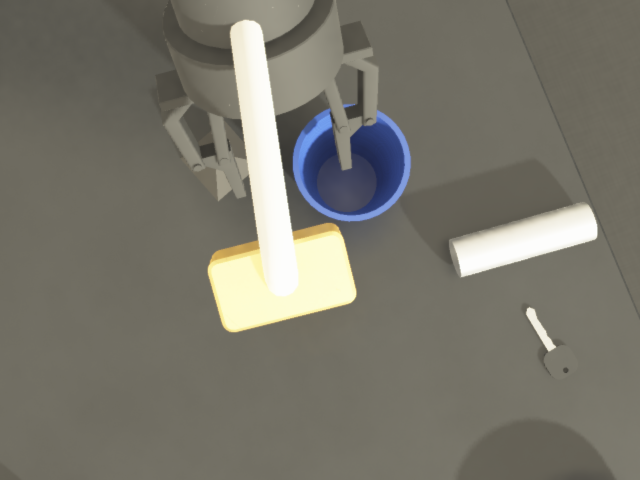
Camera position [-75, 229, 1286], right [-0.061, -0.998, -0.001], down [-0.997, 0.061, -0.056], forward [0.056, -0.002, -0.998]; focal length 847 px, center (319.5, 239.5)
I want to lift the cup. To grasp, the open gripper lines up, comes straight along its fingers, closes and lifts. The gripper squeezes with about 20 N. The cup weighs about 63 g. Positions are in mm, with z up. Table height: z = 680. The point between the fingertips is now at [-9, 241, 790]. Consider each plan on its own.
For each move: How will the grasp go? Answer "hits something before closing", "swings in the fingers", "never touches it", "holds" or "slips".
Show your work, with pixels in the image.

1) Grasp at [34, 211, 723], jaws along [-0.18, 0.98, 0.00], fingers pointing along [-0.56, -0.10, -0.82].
Open fingertips: [295, 134] and [379, 114]
Their height above the table: 43 mm
Way in: clear.
Between the pads: nothing. They close 2 mm to the side of it.
Answer: never touches it

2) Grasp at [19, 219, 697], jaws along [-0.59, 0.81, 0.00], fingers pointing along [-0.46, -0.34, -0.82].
Open fingertips: [294, 180] and [357, 127]
Their height above the table: 17 mm
Way in: clear.
The fingers overlap it by 15 mm from their tips.
They meet a corner or a slope.
That's too steep for friction to hold.
Answer: slips
